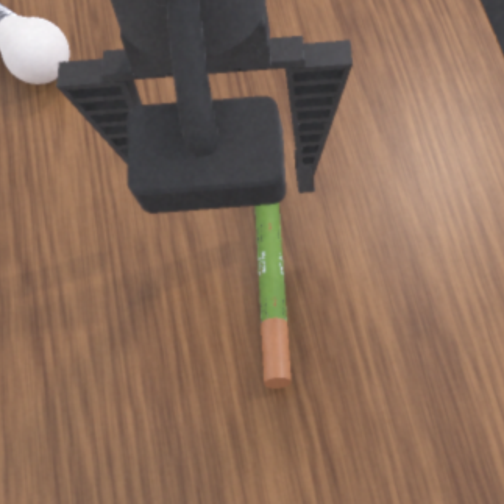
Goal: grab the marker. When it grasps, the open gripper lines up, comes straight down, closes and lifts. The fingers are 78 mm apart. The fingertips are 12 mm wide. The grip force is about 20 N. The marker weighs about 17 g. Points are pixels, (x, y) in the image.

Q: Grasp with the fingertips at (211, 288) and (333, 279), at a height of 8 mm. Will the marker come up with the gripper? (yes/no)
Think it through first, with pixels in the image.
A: Way in: clear.
The fingers overlap it by 8 mm from their tips.
Width at the pads: 15 mm
Once gripped, the pads press on it about 5° from head-on.
Weight: about 17 g
Center of mass: (271, 282), 1 mm horizontally from the middle of where it's gripped
The pads can hold that.
Answer: yes
